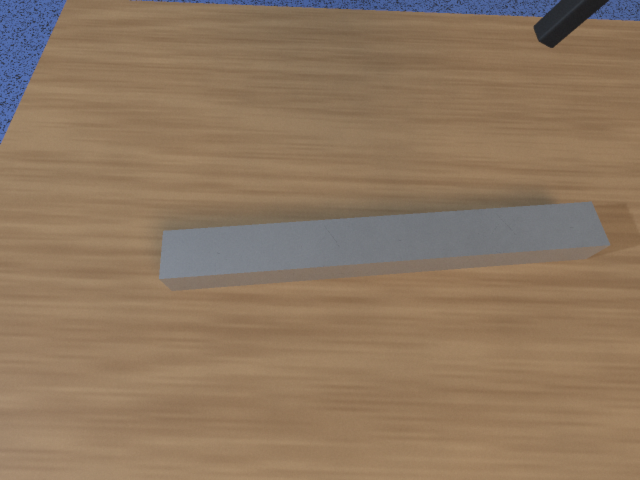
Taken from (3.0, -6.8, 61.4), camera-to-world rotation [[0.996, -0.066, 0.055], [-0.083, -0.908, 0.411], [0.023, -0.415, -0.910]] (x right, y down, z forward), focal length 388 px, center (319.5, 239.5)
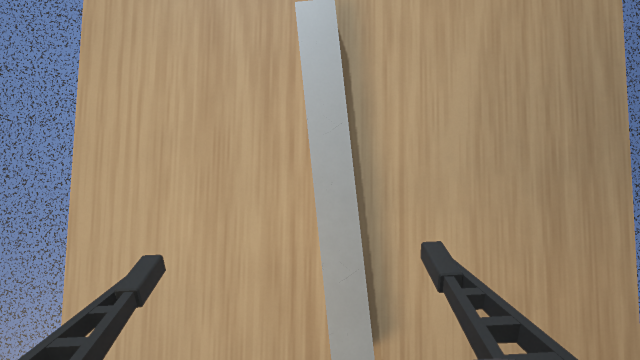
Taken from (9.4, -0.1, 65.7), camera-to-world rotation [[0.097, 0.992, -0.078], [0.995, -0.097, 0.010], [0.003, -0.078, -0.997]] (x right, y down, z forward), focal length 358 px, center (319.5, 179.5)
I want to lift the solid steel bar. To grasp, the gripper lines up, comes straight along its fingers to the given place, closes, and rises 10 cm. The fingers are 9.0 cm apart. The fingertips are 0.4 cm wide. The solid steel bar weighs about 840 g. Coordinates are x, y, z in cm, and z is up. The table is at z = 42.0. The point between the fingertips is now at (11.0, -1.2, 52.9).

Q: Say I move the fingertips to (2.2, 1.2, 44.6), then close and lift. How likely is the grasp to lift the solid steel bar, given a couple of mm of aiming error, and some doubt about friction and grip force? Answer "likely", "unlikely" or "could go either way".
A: unlikely

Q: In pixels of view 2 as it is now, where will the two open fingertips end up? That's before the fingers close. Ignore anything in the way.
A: (253, 90) and (403, 83)

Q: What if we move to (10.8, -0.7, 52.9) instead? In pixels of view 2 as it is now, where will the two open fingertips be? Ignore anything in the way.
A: (176, 254) and (431, 242)

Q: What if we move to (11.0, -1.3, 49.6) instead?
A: (192, 251) and (395, 242)
